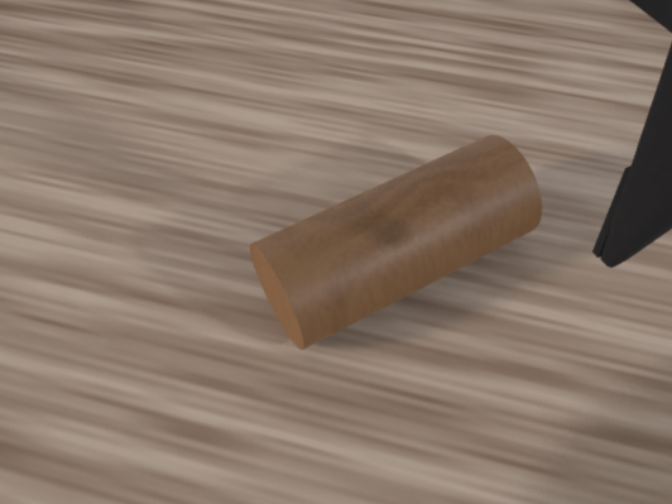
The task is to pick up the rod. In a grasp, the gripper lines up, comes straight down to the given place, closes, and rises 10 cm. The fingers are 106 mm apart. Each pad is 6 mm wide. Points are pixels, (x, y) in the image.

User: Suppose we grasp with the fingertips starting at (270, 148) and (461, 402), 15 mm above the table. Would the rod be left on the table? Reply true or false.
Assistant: false
